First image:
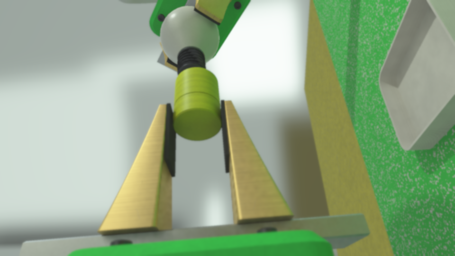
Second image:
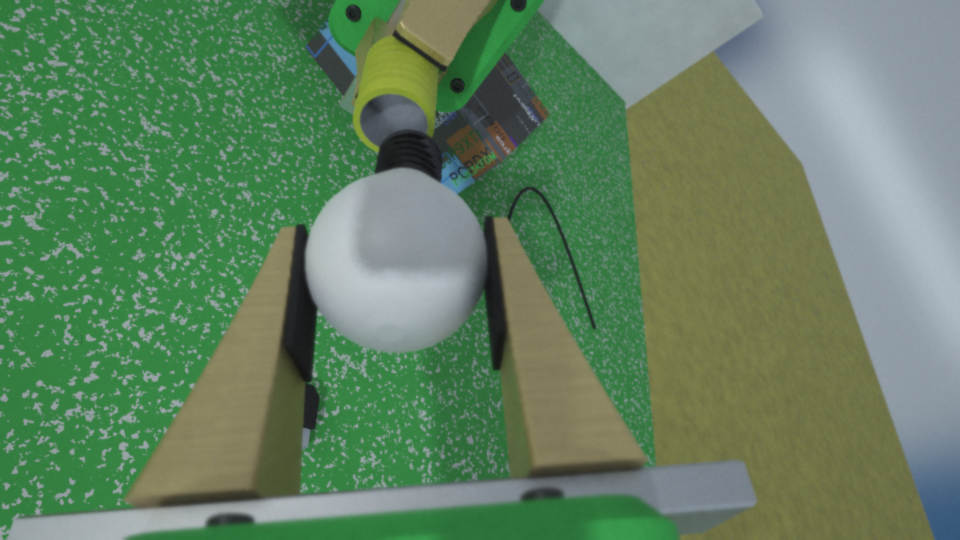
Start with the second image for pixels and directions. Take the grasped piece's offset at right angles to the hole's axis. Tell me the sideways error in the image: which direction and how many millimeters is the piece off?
Right, 4.6 mm
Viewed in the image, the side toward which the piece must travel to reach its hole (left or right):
Left
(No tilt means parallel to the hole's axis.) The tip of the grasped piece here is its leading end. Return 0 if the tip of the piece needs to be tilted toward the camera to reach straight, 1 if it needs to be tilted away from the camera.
0
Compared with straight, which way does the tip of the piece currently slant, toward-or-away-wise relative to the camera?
Away from the camera
